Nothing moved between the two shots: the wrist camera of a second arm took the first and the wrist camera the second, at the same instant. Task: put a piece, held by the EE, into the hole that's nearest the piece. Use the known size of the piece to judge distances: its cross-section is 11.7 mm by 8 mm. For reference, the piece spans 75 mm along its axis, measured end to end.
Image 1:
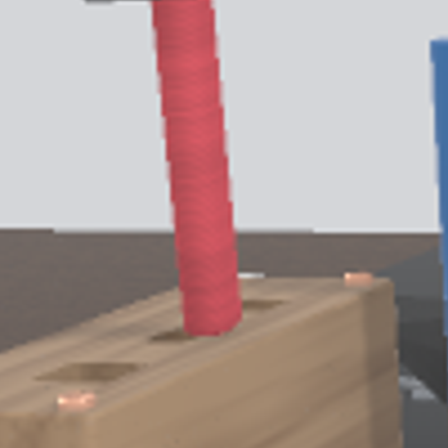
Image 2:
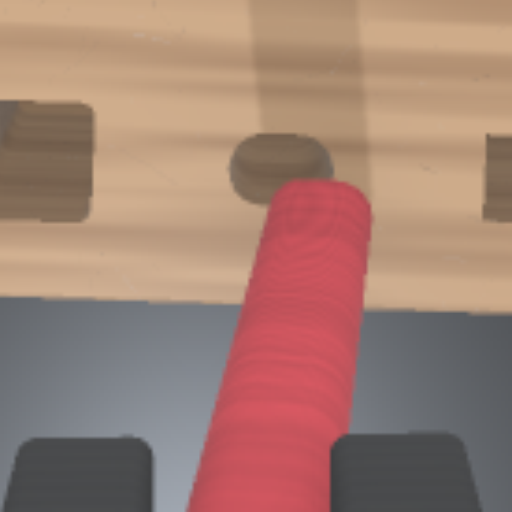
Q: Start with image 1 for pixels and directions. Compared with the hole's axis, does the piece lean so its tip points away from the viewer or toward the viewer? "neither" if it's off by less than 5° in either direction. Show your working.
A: If it were straight, the piece would be seen about 80° from end-on
It's seen about 72° from end-on
Its tail end leans 80 - 72 = 8° toward the viewer, so its tip points away from the viewer
So: Away

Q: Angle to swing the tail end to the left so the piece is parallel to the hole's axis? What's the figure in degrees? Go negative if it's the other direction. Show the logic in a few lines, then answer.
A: Tip at (213, 325)
50 mm back along its center line: (183, 20)
If it were straight, that would be at (191, 14)
The difference has a component of 8.5 px to the left
At about 6.42 px/mm, that's 8.5 / 6.42 = 1.3 mm
Its tail end leans asin(1.3 / 50) = 1° that way, so its tip points to the right
So: -1

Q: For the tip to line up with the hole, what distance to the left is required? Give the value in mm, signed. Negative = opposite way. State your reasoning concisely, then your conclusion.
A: Tip at (213, 325), hole at (177, 336)
Gap along the axis ≈ 0.9 mm
Pushed straight in, it lands at (214, 331)
Its miss has a component of 37.3 px to the right
Scale that way ≈ 6.2 px/mm
Offset = 37.3 / 6.2 = 6.0 mm
So: 6.0

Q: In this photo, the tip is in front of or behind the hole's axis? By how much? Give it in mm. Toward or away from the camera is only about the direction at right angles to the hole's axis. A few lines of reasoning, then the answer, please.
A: Image 1: tip at (213, 325), hole at (177, 336)
Image 2: tip at (320, 213), hole at (281, 170)
Let g be the gap along the axis, d the offset away from image 1's camera, and s the offset to the right in image 1
s ≈ 6.0 mm
In image 1 it looks 1.3 mm out along the axis: 0.98 g + 0.18 d = 1.3
In image 2 it looks 4.1 mm across the axis (right is positive): 0.93 d + 0.36 s = 4.1
Solving: g = 0.9 mm, d = 2.1 mm
So: 2.1 mm behind
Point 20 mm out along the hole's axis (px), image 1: (167, 213)
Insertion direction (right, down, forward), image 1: [0.06, 0.98, 0.20]
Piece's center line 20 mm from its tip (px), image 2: (303, 305)
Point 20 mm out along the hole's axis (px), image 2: (286, 248)
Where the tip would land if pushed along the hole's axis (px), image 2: (320, 210)

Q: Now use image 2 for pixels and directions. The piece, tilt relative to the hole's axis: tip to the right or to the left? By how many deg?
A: 8° right

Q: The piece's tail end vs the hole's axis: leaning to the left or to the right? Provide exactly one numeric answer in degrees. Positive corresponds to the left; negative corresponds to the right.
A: 8
